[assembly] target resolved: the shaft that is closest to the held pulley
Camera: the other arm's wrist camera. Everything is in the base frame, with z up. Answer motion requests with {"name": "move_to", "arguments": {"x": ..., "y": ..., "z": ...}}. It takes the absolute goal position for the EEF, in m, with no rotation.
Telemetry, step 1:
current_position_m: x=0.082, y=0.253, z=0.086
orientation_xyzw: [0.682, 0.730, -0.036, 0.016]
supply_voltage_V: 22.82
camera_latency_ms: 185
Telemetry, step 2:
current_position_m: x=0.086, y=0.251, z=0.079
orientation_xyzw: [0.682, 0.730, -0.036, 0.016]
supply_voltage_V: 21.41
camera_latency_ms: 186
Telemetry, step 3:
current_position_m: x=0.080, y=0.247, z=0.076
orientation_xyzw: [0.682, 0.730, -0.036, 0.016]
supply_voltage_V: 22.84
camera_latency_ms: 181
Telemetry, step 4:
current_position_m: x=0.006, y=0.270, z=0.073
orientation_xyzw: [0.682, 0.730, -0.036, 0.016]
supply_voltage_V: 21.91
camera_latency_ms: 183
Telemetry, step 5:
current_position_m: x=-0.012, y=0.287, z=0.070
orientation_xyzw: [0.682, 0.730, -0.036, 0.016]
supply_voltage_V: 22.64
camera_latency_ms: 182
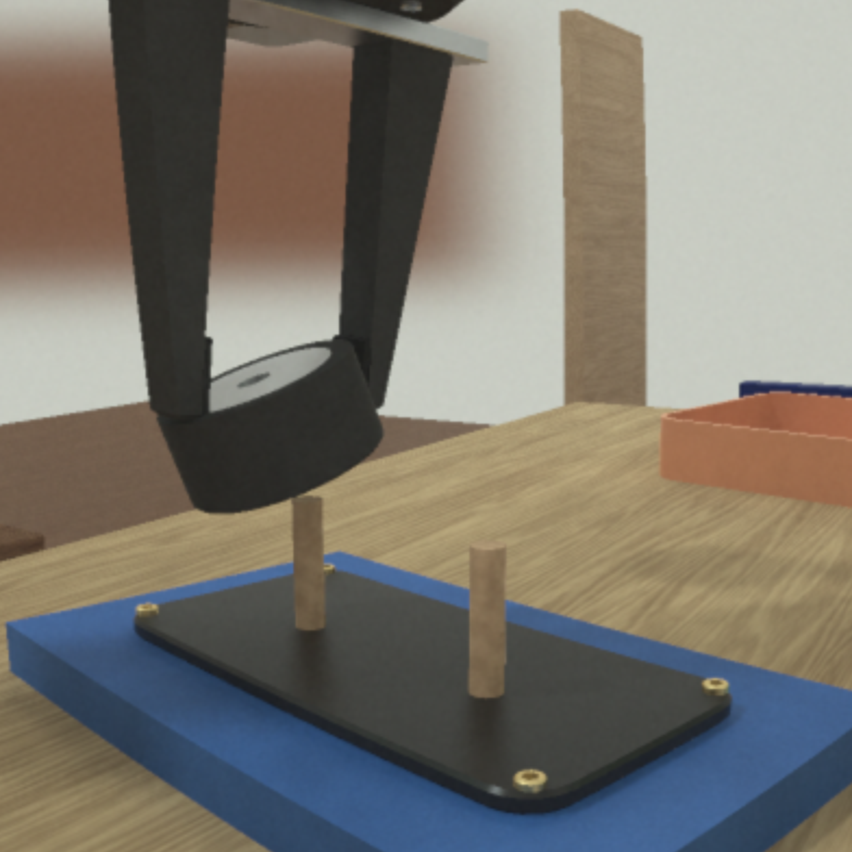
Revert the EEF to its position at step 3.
{"name": "move_to", "arguments": {"x": 0.080, "y": 0.247, "z": 0.076}}
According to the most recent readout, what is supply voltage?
22.64 V
